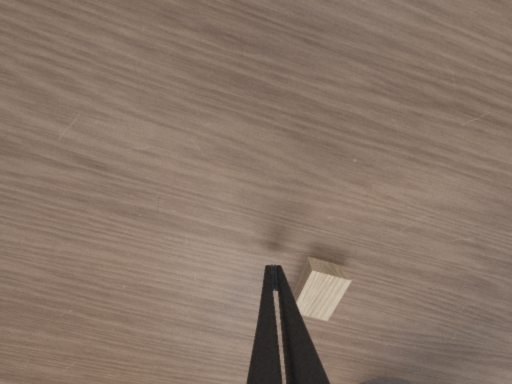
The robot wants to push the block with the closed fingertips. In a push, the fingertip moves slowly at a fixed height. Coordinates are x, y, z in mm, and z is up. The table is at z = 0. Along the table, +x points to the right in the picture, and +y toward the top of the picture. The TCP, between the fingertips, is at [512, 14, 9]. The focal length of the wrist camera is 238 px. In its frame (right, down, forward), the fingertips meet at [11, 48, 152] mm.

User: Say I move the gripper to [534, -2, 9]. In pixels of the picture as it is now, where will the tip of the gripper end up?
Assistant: [306, 286]

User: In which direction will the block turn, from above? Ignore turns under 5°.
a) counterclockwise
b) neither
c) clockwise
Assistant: b
